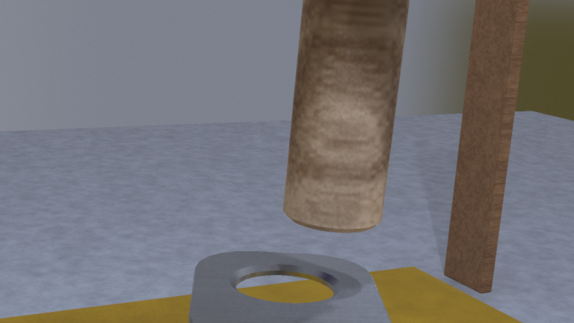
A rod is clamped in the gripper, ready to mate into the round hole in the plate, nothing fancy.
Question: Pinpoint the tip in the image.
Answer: [331, 218]

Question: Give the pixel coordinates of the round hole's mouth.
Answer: [285, 282]

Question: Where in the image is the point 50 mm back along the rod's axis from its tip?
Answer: [350, 45]

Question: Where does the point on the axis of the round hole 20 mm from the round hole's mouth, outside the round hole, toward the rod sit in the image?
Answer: [289, 218]

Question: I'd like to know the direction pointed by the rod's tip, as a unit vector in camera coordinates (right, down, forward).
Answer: [-0.08, 0.95, 0.29]

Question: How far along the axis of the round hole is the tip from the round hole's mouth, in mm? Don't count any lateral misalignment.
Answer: 21.0 mm

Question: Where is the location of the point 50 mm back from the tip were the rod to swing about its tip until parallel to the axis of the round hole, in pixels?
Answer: [345, 44]

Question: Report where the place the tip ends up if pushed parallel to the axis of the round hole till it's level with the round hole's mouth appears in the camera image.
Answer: [326, 286]

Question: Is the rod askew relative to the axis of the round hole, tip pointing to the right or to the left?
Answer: Left

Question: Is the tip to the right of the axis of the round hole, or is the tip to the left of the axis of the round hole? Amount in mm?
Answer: Right, 12.1 mm

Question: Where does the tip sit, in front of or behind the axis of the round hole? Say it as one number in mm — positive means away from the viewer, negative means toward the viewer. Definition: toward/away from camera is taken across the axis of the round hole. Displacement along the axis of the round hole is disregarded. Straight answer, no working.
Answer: -1.1

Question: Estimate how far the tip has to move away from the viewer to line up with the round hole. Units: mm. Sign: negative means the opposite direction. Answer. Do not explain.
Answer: 1.1
